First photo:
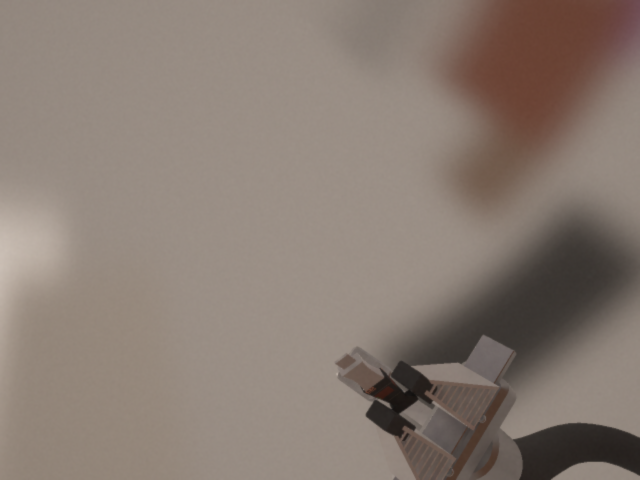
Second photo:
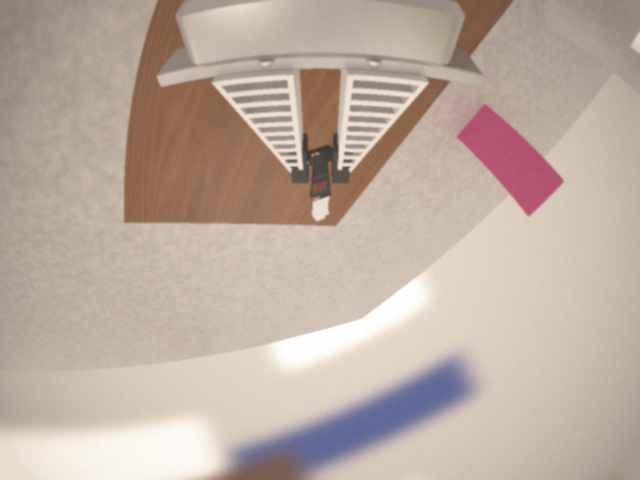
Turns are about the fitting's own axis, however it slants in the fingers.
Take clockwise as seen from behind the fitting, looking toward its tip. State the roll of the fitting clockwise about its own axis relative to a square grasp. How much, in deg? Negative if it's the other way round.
-23
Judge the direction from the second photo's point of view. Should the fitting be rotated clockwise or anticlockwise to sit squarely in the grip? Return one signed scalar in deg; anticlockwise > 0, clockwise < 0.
-23
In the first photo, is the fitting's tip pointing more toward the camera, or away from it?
Toward
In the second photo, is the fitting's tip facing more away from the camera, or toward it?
Away
